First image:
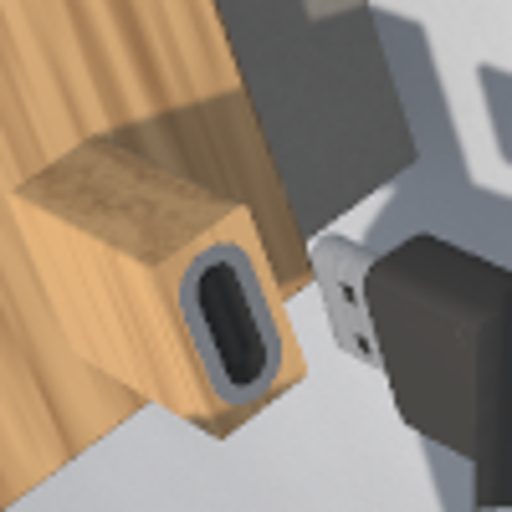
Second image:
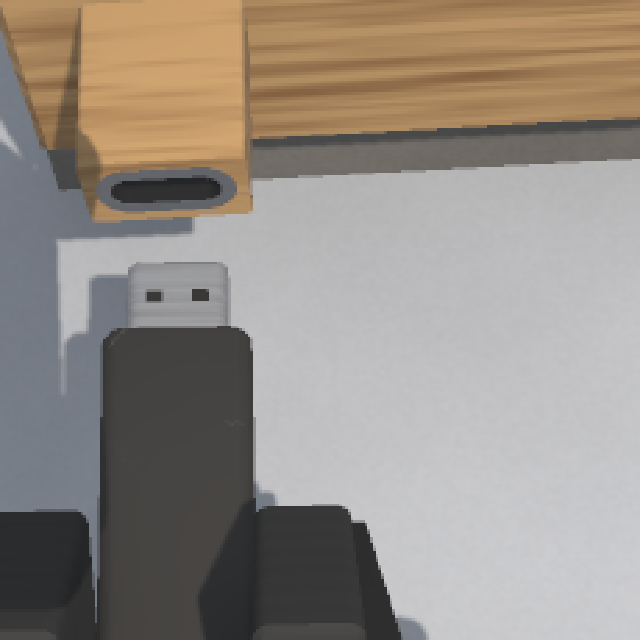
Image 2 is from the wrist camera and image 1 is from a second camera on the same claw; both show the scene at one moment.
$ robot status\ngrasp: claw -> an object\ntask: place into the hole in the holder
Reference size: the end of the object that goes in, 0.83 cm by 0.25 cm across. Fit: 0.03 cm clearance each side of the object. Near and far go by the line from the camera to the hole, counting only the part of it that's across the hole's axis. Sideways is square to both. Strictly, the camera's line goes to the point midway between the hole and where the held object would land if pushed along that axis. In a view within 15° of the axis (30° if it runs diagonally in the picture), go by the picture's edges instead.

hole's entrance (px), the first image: [231, 324]
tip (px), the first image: [337, 291]
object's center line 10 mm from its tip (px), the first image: [447, 345]
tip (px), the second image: [178, 268]
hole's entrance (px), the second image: [166, 190]
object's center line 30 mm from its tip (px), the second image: [178, 609]
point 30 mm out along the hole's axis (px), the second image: [165, 535]
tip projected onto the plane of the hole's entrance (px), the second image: [178, 229]
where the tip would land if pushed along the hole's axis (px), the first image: [297, 271]
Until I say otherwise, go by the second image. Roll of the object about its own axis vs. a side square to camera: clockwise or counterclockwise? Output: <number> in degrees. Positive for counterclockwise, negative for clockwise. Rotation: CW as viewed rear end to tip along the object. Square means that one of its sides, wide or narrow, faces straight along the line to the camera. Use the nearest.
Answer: +3.9
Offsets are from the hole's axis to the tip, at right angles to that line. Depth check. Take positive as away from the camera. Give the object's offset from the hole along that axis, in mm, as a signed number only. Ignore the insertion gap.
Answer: +5
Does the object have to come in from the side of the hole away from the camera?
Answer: Yes
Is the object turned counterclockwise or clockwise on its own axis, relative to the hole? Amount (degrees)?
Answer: clockwise, 3.6 degrees
